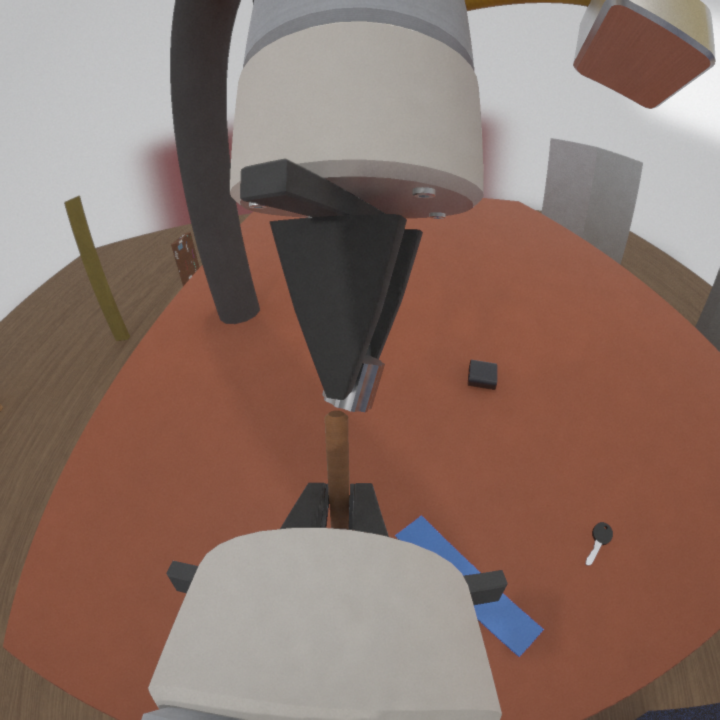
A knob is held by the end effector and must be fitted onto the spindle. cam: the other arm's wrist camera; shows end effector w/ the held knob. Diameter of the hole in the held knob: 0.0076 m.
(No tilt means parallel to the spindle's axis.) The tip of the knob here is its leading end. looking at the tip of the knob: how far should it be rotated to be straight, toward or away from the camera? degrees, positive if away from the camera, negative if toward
+4.0°
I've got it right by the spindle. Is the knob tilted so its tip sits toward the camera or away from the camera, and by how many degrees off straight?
Tip toward the camera, 4.0°
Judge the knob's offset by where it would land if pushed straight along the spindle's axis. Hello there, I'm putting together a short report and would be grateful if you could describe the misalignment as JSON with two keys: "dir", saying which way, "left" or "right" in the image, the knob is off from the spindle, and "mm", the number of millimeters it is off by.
{"dir": "right", "mm": 3.4}
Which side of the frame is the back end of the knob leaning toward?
Right
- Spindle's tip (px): (336, 413)
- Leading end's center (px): (347, 401)
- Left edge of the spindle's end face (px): (328, 413)
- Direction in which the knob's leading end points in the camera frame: [-0.27, 0.94, 0.19]
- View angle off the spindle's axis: 64.5 degrees
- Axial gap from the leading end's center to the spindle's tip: 3.6 mm
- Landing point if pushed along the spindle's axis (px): (347, 412)
